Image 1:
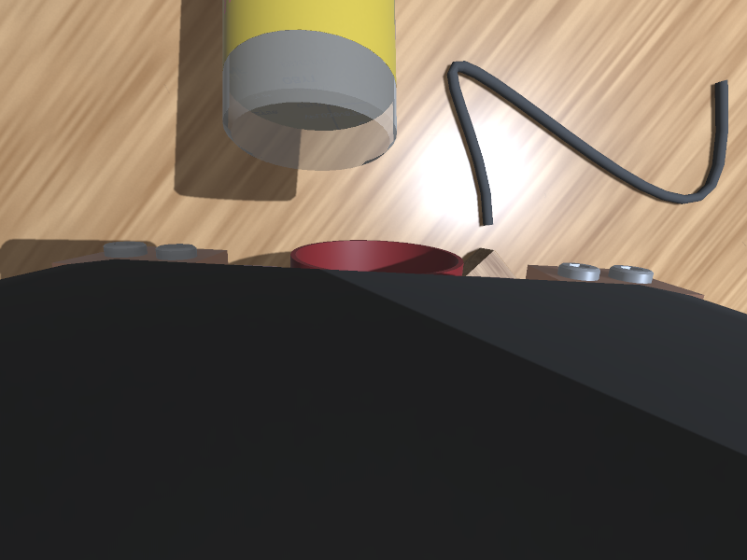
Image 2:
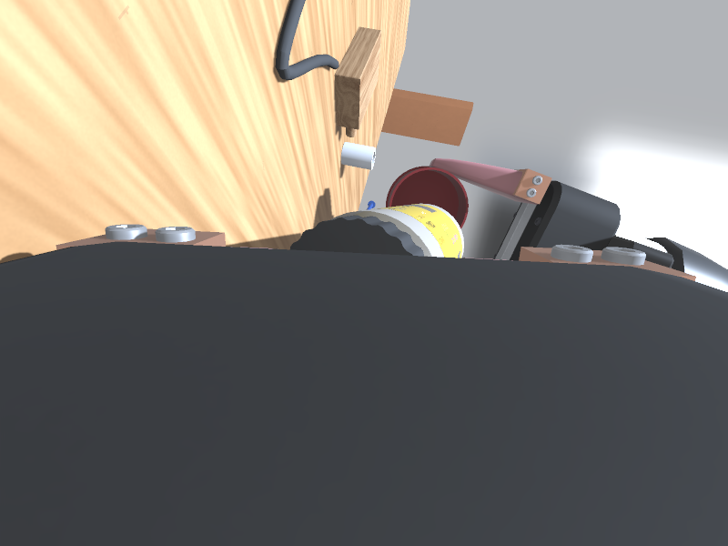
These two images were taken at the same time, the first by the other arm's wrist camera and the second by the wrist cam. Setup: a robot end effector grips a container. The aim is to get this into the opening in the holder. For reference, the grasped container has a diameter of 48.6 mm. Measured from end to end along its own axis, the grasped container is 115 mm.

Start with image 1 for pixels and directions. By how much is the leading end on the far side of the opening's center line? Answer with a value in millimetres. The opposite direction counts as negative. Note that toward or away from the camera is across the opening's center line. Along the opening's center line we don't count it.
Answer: 3

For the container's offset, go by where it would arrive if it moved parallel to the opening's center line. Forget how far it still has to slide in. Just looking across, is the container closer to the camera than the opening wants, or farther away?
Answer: farther away

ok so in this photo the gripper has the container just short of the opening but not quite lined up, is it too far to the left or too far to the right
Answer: too far to the left

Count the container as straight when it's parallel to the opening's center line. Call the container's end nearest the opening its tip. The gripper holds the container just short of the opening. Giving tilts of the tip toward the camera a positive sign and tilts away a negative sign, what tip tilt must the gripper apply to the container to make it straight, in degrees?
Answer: -18°

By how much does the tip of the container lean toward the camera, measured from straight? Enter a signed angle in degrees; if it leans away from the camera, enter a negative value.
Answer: 18°
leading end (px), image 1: (313, 143)
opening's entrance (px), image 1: (377, 254)
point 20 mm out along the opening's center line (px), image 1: (380, 187)
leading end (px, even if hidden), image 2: (421, 245)
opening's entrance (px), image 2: (428, 208)
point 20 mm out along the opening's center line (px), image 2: (433, 211)
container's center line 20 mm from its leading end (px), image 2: (415, 250)
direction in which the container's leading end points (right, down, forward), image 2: [0.34, -0.21, 0.92]
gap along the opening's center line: 32 mm
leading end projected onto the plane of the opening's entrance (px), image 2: (415, 236)
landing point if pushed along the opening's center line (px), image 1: (313, 250)

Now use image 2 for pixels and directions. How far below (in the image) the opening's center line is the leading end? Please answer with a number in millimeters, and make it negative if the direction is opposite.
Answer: 18

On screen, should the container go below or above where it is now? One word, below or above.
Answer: above
